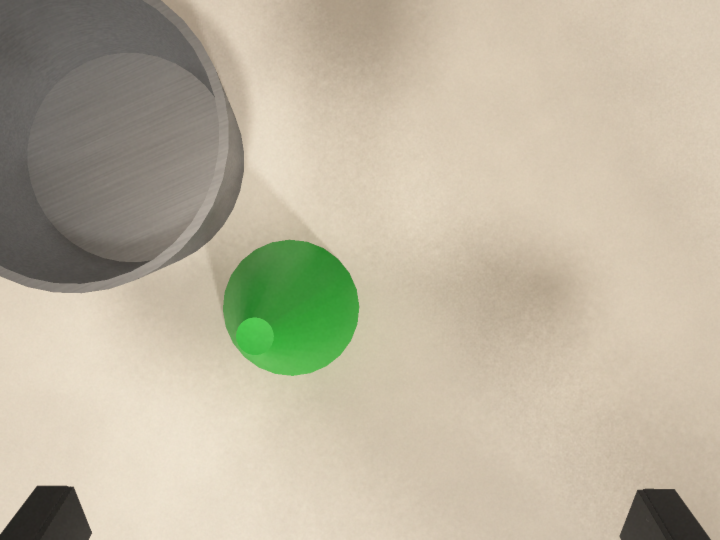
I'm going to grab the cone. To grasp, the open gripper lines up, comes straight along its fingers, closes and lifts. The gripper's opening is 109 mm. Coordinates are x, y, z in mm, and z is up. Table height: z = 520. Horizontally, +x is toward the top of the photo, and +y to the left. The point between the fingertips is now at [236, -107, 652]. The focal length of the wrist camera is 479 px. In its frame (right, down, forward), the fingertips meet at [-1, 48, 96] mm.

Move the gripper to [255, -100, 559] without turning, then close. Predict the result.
It's held firmly, and lifts cleanly.

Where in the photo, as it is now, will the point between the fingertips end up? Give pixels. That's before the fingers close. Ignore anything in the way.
[342, 337]

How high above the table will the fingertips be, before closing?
39 mm

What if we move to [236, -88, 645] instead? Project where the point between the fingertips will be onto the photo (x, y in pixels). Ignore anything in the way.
[269, 493]

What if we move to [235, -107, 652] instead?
[354, 517]
